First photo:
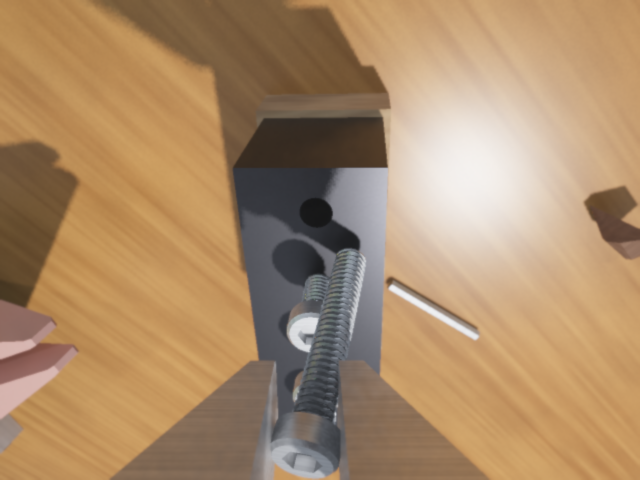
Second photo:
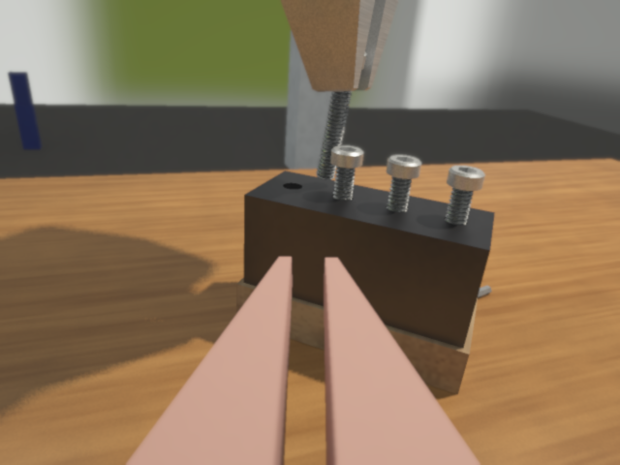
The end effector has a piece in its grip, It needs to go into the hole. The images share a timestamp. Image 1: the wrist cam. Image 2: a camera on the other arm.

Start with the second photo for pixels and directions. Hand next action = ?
Swing the piece's back end 5.3° to the left and 10.2° further from the camera, pivoting on its tip. Shift the piece 13.3 mm to the left and 4.1 mm nearer to the camera. Then slide it straight in.
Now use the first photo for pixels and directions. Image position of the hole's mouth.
[316, 213]
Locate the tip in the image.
[351, 259]
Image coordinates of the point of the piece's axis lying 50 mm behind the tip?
[304, 450]
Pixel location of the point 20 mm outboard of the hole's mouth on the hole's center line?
[307, 256]
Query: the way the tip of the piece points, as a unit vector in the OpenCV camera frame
[0.21, -0.63, 0.75]
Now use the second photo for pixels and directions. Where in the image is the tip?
[324, 176]
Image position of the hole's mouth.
[292, 186]
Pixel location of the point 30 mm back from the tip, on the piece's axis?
[338, 108]
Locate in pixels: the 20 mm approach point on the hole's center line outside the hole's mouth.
[295, 139]
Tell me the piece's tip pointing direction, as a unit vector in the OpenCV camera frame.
[-0.16, 0.80, 0.58]
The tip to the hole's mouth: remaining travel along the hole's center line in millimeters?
4.1 mm
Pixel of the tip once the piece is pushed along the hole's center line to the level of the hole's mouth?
[324, 185]
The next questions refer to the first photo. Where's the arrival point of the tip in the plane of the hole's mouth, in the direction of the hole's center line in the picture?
[351, 250]
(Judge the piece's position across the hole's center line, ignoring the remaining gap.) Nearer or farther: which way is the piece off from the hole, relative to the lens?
Farther
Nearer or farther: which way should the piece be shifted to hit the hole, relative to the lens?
Nearer
